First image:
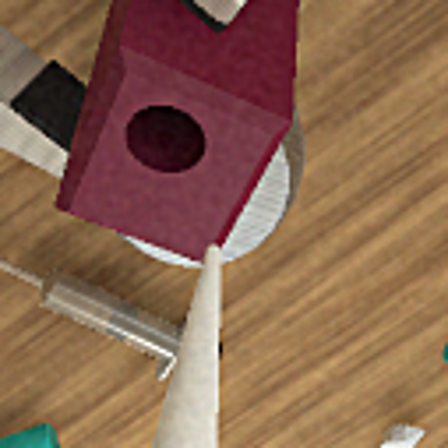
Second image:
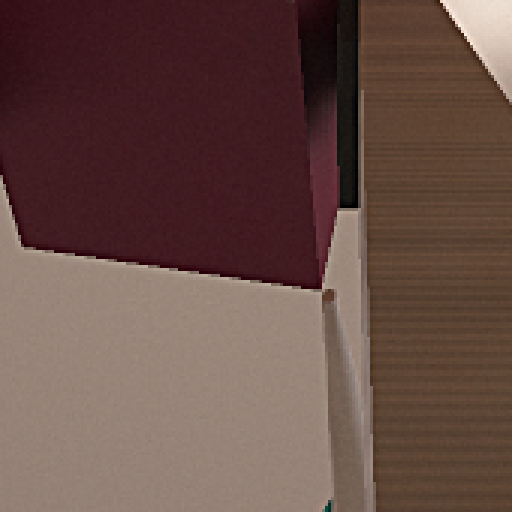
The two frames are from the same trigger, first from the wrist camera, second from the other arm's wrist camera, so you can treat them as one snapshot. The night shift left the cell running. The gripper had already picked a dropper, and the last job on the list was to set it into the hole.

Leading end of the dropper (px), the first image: [213, 251]
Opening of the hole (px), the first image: [165, 140]
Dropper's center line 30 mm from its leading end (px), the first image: [186, 433]
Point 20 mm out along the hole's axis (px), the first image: [148, 236]
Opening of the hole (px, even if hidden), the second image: [251, 196]
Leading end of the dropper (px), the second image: [329, 295]
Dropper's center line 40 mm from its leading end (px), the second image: [359, 497]
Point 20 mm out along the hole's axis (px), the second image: [267, 320]
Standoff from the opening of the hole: 25 mm
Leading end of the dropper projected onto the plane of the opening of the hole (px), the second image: [317, 148]
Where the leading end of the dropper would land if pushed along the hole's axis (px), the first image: [228, 130]
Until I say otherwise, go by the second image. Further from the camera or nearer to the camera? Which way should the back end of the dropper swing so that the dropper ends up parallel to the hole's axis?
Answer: Further
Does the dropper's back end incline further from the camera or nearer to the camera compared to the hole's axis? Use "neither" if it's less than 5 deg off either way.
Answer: neither
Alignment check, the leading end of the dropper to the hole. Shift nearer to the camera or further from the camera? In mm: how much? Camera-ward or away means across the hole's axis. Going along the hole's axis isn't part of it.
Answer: Nearer, 5 mm
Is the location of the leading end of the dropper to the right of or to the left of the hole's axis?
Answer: Right
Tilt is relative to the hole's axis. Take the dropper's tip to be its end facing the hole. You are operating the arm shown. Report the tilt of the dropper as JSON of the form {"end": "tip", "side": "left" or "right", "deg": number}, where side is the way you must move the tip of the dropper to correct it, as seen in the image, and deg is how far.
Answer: {"end": "tip", "side": "right", "deg": 2}
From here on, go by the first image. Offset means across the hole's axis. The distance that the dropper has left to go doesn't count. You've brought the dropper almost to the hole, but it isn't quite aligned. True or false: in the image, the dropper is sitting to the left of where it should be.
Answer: False
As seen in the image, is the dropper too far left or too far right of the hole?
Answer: Too far right
